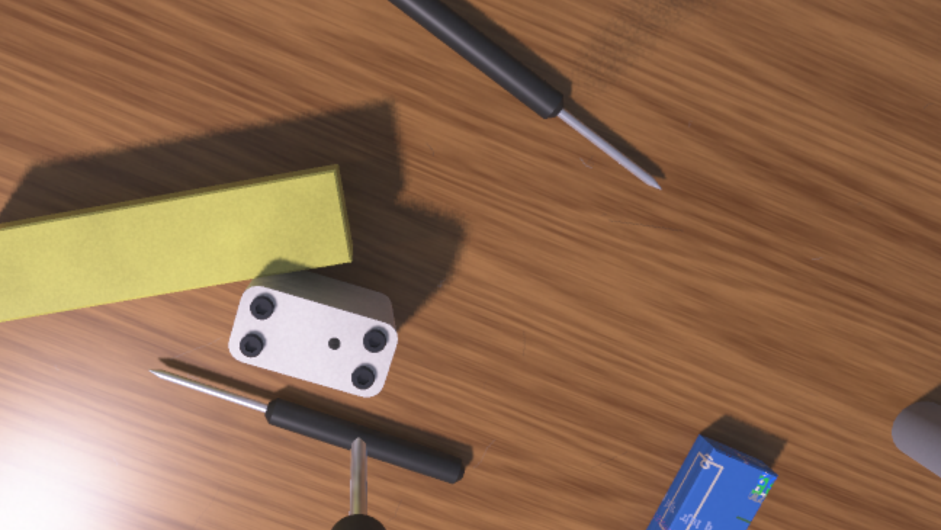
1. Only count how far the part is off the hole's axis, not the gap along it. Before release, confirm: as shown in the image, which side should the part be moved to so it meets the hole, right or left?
Left
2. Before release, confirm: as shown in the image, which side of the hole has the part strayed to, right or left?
Right
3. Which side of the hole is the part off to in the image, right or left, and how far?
Right, 6 mm
